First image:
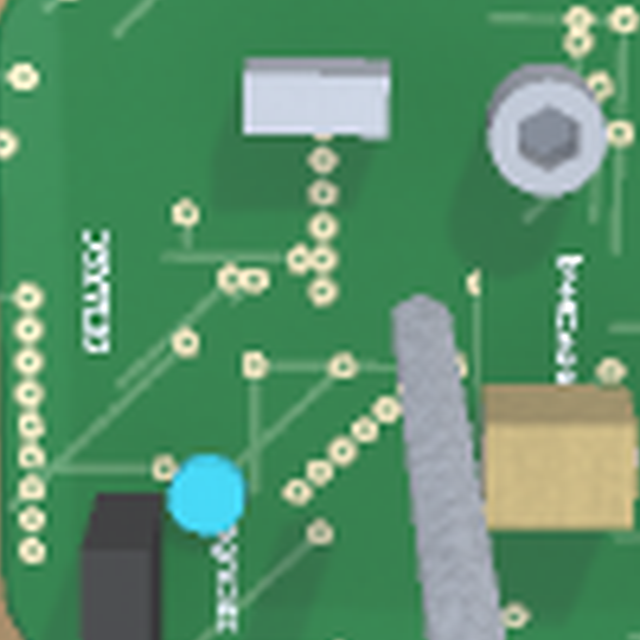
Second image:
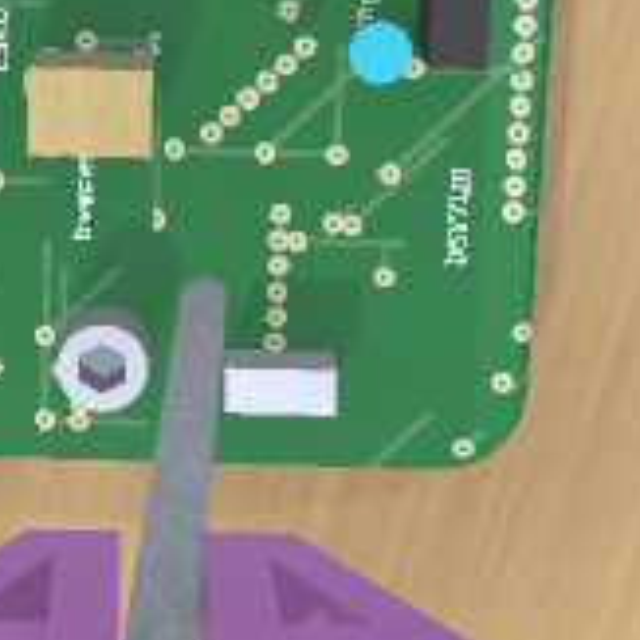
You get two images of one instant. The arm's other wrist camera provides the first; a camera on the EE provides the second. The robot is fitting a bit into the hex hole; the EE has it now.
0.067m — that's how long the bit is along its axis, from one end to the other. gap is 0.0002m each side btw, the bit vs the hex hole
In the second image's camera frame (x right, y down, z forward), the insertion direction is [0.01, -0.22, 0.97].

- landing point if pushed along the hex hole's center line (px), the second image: [203, 264]
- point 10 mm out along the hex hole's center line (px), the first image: [558, 183]

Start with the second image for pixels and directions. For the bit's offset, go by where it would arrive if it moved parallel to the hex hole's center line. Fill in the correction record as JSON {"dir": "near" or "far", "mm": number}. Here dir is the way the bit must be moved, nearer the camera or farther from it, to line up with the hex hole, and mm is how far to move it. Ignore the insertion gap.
{"dir": "far", "mm": 8.2}
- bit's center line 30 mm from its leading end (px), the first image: [453, 552]
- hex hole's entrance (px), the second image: [102, 368]
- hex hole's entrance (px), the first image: [548, 138]
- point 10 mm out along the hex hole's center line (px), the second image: [96, 414]
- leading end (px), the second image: [204, 299]
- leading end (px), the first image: [420, 321]
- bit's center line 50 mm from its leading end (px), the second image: [170, 565]

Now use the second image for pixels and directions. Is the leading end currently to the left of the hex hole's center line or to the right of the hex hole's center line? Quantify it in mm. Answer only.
right, 6.8 mm

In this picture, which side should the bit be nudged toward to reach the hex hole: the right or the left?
It should be nudged toward the left.
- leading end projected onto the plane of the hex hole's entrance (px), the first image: [419, 274]

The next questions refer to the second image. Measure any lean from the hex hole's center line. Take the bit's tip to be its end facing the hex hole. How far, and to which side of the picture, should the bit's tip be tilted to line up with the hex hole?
2° to the left

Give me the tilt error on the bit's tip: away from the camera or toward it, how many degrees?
Away from the camera, 2°
